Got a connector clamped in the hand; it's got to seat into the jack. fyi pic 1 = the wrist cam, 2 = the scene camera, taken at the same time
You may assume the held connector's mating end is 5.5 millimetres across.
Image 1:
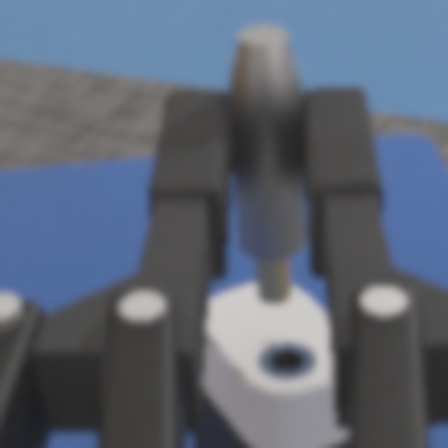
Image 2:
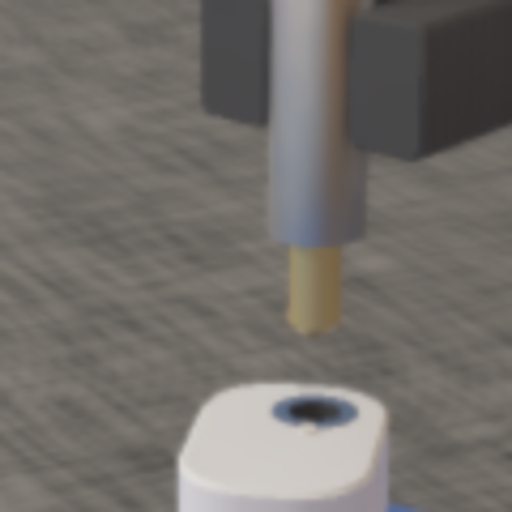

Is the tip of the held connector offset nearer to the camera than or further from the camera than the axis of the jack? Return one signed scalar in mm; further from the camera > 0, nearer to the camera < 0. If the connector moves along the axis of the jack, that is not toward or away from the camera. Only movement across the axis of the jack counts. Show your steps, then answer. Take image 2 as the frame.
Image 2: leading end at (314, 328), jack at (314, 411)
Image 1: leading end at (274, 298), jack at (287, 360)
Let g be the gap along the axis, d the offset away from image 2's camera, and s the offset to the right in image 2
s ≈ -0.2 mm
In image 2 it looks 8.9 mm out along the axis: 0.93 g + 0.38 d = 8.9
In image 1 it looks 10.0 mm out along the axis: 0.76 g - 0.52 d - 0.39 s = 10.0
Solving: g = 10.9 mm, d = -3.2 mm
Answer: -3.2
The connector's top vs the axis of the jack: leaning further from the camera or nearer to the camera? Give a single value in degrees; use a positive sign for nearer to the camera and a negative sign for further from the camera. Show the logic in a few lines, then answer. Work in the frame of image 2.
If it were straight, the connector would be seen about 69° from end-on
It's seen about 69° from end-on
Its top leans 69 - 69 = 0°
Answer: 0
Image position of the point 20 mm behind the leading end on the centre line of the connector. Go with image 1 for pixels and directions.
(269, 191)
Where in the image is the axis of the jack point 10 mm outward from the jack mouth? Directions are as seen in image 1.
(285, 312)
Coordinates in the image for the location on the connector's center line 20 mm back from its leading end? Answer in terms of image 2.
(318, 150)
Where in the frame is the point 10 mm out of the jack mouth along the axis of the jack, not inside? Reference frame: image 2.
(316, 326)
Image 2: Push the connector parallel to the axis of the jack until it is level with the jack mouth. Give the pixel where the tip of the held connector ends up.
(312, 422)
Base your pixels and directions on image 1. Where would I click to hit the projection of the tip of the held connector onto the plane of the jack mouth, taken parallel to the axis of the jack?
(276, 350)
